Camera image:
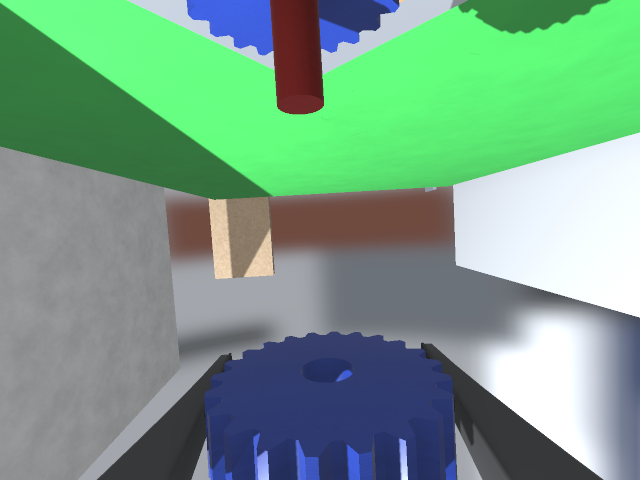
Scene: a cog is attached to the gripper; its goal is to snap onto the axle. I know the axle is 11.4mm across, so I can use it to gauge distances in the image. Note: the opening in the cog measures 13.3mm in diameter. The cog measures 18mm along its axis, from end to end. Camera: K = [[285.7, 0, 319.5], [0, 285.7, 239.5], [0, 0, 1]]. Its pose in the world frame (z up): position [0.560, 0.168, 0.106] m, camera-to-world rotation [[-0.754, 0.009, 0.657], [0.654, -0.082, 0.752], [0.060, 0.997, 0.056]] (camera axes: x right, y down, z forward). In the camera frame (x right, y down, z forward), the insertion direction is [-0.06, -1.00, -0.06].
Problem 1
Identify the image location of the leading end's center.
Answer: (327, 369)

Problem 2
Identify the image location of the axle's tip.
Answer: (300, 105)

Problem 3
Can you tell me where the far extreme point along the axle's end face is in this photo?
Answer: (301, 114)

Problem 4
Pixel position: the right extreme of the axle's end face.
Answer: (324, 104)

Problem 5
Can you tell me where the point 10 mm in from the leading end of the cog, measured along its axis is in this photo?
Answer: (329, 408)

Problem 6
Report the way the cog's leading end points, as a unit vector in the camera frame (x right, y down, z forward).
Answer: [-0.05, -1.00, -0.01]

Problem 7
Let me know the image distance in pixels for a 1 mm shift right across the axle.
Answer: 4.1

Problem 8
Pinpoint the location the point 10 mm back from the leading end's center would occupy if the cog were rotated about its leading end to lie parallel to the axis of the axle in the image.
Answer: (329, 407)

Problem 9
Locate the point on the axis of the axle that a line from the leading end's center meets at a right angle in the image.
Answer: (317, 366)

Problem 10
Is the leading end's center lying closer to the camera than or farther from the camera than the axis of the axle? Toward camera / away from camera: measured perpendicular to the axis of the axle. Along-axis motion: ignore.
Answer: Closer

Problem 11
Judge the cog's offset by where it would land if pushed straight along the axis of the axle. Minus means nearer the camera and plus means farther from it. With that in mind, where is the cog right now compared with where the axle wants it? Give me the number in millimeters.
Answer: -2 mm

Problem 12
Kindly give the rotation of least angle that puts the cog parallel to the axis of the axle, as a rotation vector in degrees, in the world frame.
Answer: [-2, 1, 0]

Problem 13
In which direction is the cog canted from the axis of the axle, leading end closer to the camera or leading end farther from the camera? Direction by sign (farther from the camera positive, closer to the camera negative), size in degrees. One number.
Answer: 3

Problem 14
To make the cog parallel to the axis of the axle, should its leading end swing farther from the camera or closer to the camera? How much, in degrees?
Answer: 3° closer

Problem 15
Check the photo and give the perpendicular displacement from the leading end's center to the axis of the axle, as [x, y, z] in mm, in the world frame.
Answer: [3.0, -0.6, 0.0]

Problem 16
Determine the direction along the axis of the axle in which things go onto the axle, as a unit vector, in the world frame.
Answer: [0.00, 0.00, -1.00]

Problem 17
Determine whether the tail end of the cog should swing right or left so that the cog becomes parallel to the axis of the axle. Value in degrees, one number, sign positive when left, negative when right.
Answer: -1

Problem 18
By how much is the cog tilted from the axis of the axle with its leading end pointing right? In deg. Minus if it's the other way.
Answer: 1

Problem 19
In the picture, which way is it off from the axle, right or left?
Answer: right

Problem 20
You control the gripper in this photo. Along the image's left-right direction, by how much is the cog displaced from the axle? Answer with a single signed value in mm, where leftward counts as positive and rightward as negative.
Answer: -3 mm

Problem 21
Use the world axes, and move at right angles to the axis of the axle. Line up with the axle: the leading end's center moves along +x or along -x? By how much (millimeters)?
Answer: 3 mm +x
